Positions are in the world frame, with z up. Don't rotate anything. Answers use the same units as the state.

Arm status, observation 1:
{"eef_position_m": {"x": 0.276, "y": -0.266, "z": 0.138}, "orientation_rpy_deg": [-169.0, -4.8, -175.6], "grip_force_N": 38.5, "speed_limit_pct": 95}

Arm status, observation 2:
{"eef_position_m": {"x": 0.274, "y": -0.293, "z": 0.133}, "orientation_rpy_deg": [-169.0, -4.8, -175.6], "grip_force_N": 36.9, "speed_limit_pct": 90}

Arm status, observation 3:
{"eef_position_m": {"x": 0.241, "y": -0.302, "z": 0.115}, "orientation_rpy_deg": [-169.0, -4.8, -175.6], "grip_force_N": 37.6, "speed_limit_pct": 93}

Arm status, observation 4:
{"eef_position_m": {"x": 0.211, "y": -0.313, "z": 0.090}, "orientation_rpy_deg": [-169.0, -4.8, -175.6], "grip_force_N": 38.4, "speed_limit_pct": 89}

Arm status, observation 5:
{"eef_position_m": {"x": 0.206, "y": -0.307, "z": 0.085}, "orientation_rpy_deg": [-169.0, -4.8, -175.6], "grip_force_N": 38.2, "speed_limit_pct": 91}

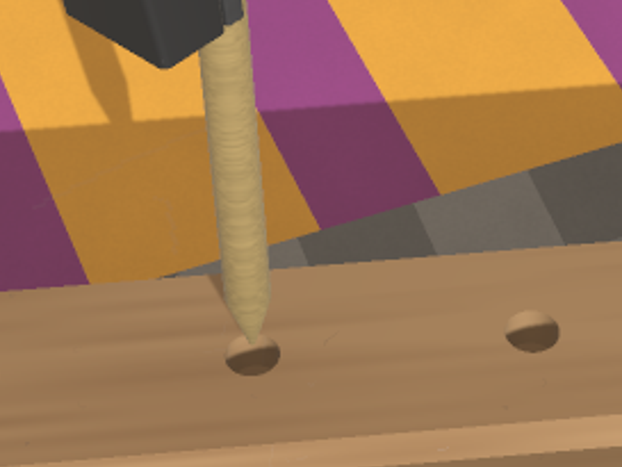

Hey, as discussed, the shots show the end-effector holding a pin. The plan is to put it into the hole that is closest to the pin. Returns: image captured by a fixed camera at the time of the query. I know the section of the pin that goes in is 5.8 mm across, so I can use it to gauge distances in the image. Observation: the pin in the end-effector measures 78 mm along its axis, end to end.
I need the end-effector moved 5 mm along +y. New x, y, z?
{"x": 0.206, "y": -0.302, "z": 0.085}
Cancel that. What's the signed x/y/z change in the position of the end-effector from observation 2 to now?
{"x": -0.068, "y": -0.014, "z": -0.048}
